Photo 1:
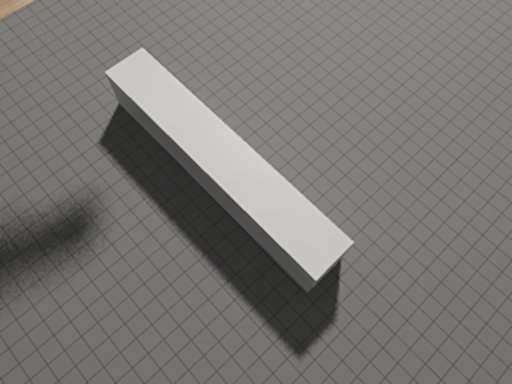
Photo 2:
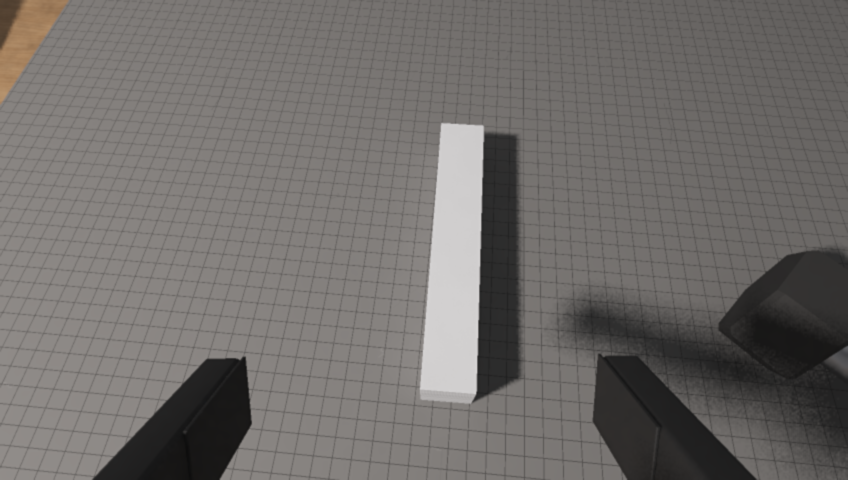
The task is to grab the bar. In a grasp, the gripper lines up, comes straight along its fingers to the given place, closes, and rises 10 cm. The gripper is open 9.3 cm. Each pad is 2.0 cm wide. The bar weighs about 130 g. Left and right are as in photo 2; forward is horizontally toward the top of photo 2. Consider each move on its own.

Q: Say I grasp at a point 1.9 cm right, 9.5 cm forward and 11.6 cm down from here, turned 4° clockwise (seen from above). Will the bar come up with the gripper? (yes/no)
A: yes

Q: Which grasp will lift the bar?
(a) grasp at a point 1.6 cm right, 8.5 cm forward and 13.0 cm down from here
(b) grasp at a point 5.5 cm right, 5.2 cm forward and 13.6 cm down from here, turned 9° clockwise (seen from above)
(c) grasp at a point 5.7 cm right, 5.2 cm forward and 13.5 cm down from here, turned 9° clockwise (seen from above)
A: (a)

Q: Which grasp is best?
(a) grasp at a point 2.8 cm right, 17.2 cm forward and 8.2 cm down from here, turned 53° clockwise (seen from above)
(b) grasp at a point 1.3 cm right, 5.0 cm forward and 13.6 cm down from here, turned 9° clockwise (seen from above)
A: (b)
